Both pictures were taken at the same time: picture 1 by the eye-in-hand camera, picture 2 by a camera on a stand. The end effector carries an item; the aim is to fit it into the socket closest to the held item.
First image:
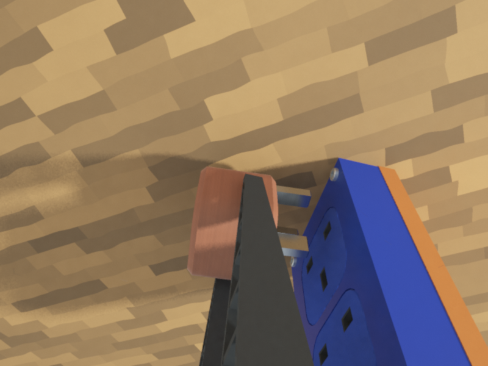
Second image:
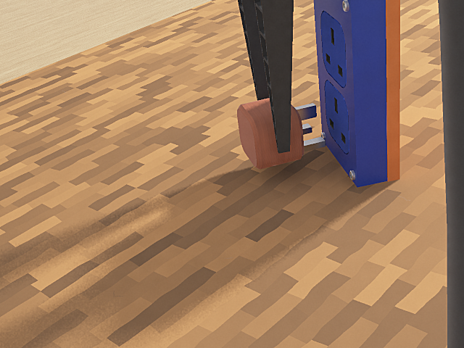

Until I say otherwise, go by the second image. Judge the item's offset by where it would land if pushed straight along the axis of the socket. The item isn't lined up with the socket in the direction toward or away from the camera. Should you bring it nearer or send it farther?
Nearer
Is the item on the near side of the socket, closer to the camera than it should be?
No
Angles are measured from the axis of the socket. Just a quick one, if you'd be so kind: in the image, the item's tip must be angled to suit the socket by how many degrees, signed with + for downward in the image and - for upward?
+2°
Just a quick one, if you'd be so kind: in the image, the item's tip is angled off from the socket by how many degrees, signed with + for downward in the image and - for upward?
-2°
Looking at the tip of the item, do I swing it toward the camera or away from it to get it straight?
Toward
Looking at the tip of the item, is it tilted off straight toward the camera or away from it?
Away
